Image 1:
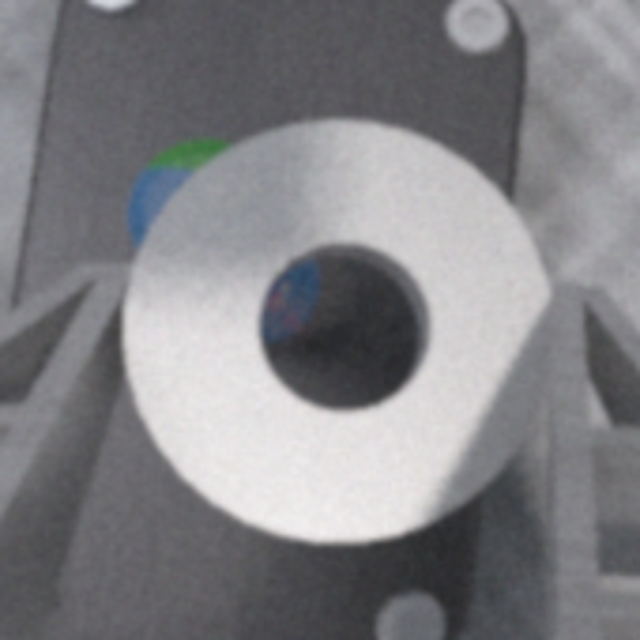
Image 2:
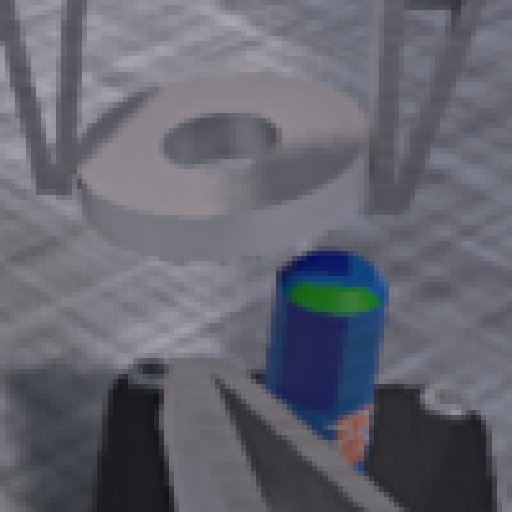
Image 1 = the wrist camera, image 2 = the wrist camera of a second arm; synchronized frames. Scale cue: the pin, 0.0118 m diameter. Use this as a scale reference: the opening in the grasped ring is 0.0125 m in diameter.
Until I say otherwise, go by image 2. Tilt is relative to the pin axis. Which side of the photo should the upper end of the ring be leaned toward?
The right.

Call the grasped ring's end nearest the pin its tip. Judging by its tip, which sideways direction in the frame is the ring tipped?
Right
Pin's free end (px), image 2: [334, 270]
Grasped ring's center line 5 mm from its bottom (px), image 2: [220, 146]
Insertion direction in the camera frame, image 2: [-0.03, 0.84, 0.54]
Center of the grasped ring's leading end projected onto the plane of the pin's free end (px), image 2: [222, 213]
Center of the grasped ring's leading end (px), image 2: [225, 187]
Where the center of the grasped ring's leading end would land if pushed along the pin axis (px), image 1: [341, 342]
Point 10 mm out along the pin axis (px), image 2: [346, 185]
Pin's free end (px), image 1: [201, 207]
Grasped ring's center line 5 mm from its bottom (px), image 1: [344, 328]

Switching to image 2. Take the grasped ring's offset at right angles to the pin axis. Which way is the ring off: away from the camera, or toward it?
away

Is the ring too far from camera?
Yes
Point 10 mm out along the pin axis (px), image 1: [180, 179]
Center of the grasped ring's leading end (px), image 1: [337, 336]

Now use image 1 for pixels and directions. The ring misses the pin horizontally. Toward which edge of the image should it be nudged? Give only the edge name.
left

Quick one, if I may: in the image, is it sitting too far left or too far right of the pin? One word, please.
right
